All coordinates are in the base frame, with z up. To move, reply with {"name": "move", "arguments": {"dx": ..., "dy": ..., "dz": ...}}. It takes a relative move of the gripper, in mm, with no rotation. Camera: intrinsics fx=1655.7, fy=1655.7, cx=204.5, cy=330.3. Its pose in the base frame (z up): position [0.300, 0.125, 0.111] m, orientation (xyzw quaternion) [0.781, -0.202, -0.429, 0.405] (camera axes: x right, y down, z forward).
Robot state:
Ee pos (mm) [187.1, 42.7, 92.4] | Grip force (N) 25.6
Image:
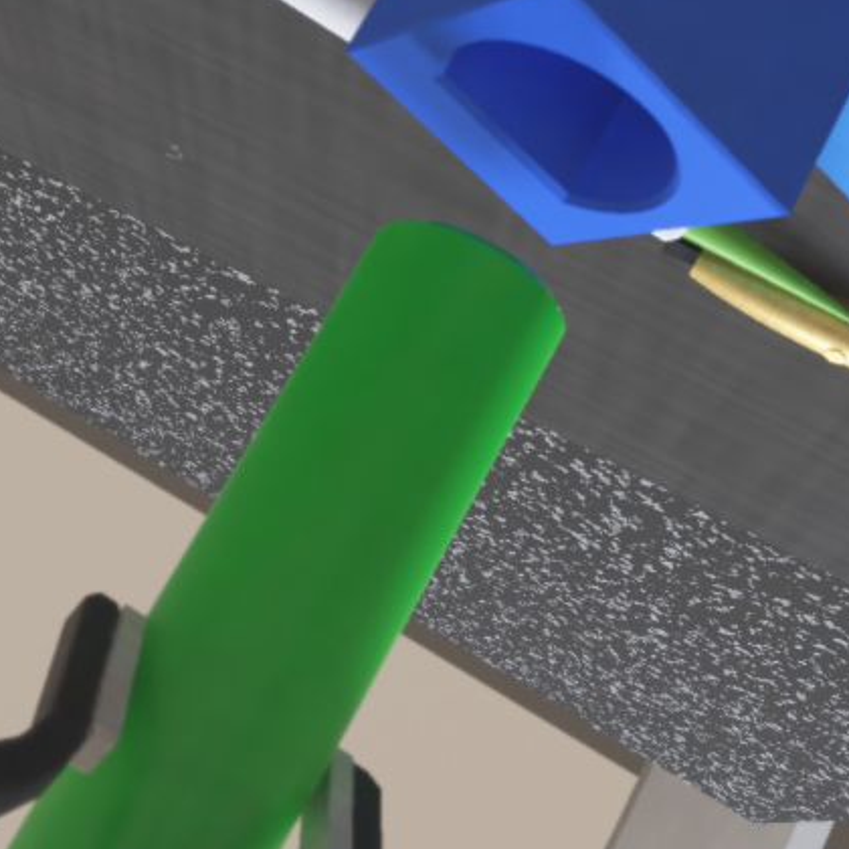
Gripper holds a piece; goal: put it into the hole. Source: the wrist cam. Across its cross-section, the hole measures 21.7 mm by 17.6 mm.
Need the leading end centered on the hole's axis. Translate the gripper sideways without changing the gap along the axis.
{"name": "move", "arguments": {"dx": 9.1, "dy": 7.0, "dz": 0.0}}
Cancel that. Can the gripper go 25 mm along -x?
{"name": "move", "arguments": {"dx": -25.0, "dy": 0.0, "dz": 0.0}}
